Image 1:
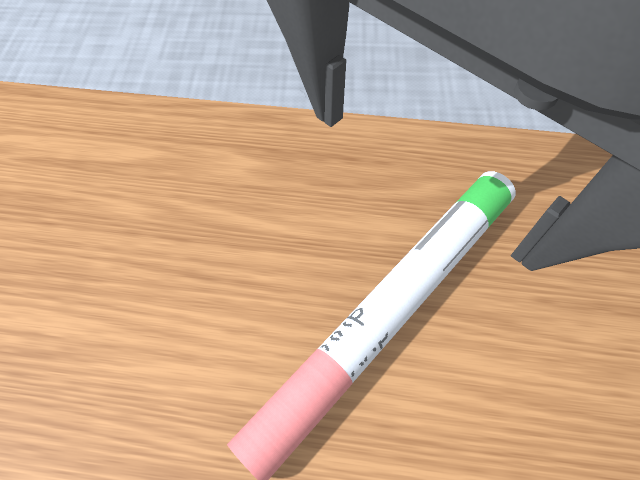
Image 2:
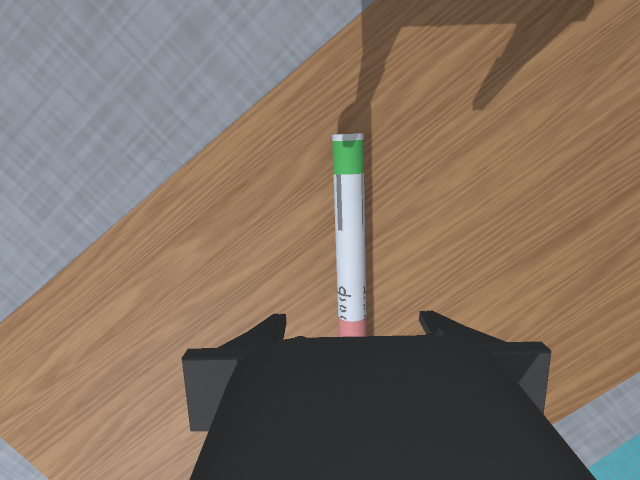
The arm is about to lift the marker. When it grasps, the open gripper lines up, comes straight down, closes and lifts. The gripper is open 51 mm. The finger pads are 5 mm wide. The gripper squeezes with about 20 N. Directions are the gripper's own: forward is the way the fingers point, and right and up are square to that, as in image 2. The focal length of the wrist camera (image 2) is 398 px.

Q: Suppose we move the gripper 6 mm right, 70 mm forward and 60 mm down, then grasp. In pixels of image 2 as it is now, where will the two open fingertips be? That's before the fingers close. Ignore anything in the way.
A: (311, 361) and (398, 359)

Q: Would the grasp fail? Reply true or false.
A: false
